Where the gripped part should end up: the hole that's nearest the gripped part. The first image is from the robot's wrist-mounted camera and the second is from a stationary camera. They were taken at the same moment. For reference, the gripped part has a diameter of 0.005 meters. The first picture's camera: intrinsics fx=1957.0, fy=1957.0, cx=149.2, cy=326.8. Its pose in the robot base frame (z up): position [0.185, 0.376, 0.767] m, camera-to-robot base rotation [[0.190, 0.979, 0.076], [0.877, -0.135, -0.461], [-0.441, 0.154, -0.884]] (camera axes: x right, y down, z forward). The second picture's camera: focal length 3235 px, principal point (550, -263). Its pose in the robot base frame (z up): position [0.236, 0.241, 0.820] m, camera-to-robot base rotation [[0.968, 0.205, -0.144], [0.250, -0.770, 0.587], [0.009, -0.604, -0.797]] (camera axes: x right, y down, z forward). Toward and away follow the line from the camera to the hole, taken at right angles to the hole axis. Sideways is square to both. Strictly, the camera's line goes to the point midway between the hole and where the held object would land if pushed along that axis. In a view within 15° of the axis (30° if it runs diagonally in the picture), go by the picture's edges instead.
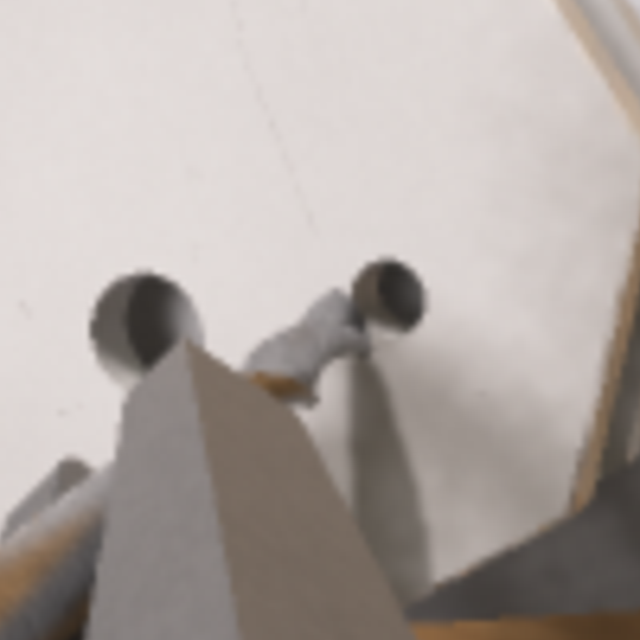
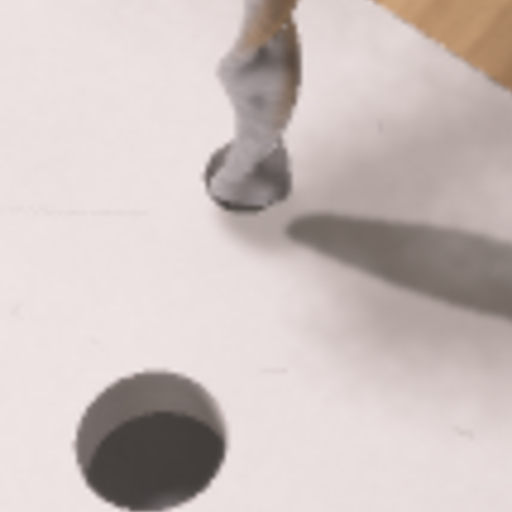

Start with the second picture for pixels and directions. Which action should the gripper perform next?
Tilt the gripped part's rear end 6° to the left, pivoting on its leading end. Move the gripped part 2 mm further from the camera. Then slide it straight in.
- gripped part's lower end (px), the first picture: (349, 323)
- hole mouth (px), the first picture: (387, 299)
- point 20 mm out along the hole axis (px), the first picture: (269, 349)
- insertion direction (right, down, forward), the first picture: [0.44, -0.15, 0.88]
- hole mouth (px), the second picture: (246, 175)
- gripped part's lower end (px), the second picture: (249, 189)
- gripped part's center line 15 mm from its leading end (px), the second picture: (260, 47)
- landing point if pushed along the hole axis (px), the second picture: (251, 208)
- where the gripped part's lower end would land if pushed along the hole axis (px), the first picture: (361, 317)
